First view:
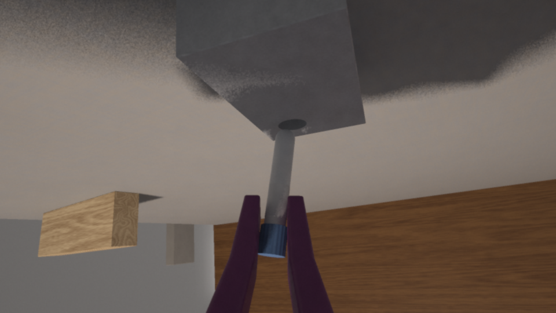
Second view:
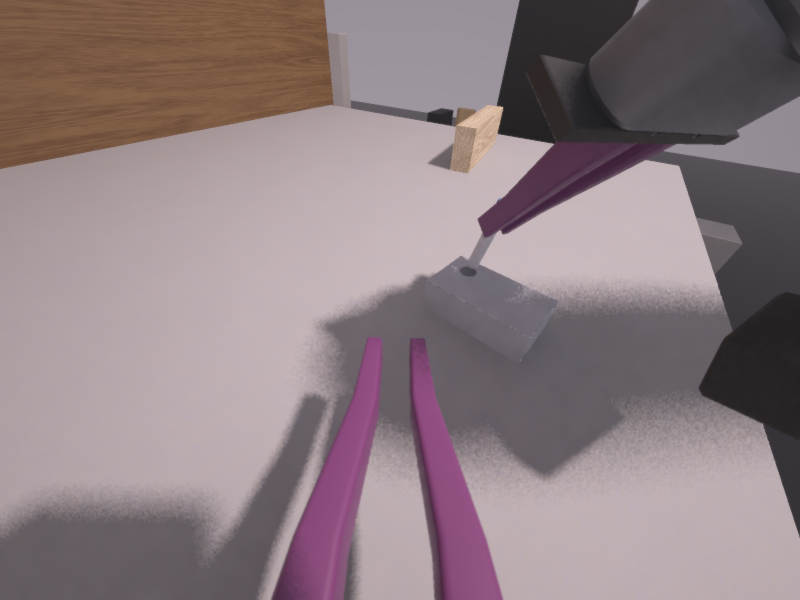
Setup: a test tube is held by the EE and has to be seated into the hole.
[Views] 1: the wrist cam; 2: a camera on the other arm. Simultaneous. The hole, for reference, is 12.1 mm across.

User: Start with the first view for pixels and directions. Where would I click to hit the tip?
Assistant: (286, 130)
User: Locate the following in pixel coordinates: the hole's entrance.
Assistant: (292, 124)
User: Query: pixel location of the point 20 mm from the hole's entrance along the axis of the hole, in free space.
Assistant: (297, 171)
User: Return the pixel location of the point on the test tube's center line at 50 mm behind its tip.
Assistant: (271, 253)
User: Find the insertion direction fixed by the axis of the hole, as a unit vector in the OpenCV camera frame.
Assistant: [-0.08, -0.96, 0.28]
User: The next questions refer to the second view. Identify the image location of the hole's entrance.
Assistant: (468, 271)
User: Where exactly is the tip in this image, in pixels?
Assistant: (470, 267)
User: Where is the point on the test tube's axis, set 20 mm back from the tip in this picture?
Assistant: (483, 244)
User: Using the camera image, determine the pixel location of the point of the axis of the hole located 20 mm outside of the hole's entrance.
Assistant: (473, 247)
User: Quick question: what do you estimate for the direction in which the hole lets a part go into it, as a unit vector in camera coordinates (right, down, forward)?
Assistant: [-0.04, 0.75, 0.67]
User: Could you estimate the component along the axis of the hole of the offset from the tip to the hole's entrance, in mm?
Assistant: 2 mm
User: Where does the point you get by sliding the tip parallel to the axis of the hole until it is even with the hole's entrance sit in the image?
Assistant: (470, 269)
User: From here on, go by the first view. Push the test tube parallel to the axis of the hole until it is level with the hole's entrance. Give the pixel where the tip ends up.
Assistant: (285, 126)
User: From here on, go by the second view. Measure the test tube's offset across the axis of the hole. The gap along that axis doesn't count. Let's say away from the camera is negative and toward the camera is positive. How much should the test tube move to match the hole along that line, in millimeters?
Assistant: +3 mm
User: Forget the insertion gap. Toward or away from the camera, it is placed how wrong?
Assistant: Too far away from the camera
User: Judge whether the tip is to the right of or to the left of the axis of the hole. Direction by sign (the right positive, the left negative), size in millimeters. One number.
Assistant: 1
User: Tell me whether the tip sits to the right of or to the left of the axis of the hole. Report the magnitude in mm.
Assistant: right, 1 mm
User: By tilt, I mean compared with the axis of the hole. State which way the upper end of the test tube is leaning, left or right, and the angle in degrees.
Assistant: Right, 13 degrees
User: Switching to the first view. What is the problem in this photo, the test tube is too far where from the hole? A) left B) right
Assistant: A
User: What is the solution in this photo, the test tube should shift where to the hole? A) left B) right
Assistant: B
